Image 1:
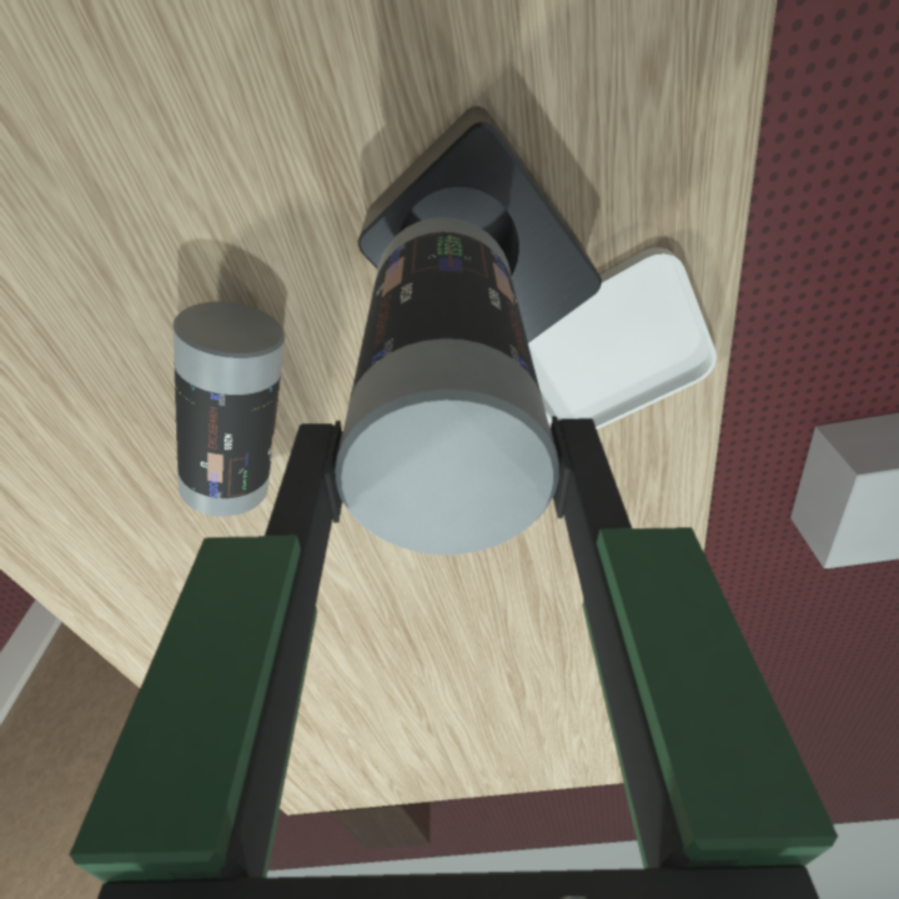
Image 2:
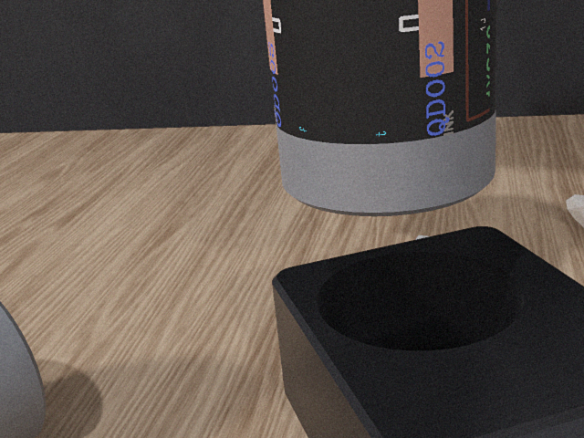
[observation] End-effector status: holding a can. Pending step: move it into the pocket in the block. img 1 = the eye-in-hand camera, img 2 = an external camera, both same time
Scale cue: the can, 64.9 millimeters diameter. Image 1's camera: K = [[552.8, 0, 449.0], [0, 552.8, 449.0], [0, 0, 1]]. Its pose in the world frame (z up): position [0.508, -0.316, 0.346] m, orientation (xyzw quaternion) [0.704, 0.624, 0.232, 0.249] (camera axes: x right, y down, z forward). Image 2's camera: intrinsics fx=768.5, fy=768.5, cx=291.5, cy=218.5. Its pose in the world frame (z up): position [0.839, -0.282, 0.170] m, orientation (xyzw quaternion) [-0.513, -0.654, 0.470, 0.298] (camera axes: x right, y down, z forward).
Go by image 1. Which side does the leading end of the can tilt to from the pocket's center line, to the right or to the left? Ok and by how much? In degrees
0°
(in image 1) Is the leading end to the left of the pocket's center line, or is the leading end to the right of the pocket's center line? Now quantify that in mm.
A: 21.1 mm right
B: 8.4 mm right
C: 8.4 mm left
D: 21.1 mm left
C
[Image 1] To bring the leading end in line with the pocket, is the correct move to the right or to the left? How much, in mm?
Right, 8.4 mm
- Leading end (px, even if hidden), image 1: (443, 285)
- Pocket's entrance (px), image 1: (458, 252)
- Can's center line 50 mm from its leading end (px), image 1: (444, 334)
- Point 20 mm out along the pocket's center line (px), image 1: (459, 266)
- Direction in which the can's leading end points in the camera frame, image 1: [-0.02, -0.64, 0.77]
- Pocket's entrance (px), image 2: (417, 295)
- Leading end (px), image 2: (386, 178)
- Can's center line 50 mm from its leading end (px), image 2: (378, 12)
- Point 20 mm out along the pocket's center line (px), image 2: (416, 239)
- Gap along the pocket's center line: 40.5 mm
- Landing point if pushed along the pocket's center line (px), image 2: (392, 293)
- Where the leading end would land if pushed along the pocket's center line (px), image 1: (442, 254)
